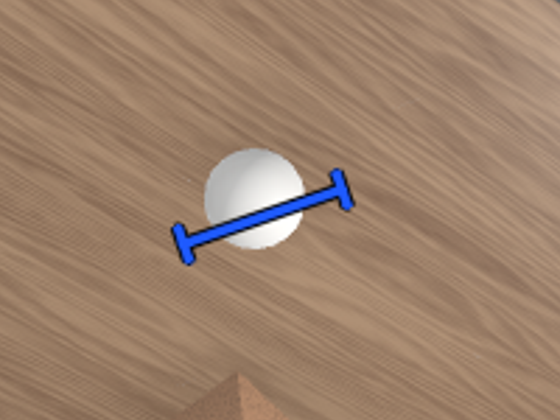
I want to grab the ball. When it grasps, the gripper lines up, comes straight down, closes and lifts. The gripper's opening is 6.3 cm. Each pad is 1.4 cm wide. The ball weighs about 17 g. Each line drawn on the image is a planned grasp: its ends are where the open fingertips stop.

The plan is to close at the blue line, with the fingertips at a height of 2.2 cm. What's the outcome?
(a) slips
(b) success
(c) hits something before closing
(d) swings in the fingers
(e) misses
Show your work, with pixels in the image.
Open fingertips: (183, 244) and (341, 189)
Way in: clear.
The fingers overlap it by 1.6 cm from their tips.
Width at the pads: 3.6 cm
Once gripped, the pads press on it about 10° from head-on.
Weight: about 17 g
Center of mass: (254, 198), 0.7 cm horizontally from the middle of where it's gripped
The pads can hold that.
Answer: b
